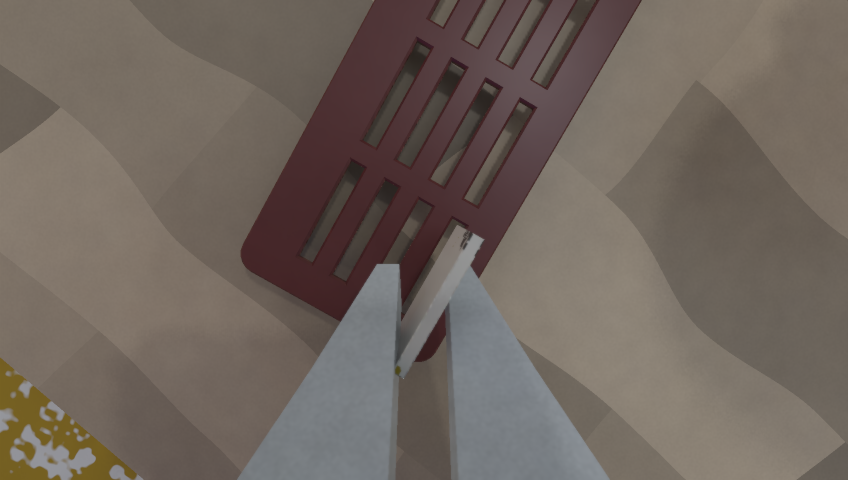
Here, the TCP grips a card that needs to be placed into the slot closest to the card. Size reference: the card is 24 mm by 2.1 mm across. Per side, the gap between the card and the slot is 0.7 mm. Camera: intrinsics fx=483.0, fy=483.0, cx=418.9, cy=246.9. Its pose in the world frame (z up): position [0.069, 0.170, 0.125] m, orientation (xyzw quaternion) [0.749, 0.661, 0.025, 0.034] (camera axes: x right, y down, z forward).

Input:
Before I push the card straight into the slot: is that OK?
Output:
Yes. It's lined up and straight, so slide it straight in.
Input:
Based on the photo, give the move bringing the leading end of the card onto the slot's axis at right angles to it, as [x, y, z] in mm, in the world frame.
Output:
[0.0, 0.0, 0.0]
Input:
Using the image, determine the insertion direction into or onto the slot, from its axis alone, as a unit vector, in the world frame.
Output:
[0.00, 0.00, -1.00]
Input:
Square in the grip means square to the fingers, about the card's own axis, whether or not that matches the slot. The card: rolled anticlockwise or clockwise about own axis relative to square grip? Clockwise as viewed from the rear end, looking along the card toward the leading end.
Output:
clockwise
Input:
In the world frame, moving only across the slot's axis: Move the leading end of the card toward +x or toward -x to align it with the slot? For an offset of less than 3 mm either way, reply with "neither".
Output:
neither
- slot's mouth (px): [432, 269]
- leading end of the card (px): [433, 276]
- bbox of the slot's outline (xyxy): [398, 218, 466, 320]
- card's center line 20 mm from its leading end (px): [435, 292]
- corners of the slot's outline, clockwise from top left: [452, 218], [466, 226], [411, 320], [398, 312]
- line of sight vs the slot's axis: 8°
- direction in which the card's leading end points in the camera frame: [0.01, -0.08, 1.00]
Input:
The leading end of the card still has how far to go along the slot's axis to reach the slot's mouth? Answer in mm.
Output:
Hard to tell when looking along the axis: about 3 to 15 mm. A side view would help.
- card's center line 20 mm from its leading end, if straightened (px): [435, 292]
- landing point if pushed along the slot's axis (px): [432, 269]
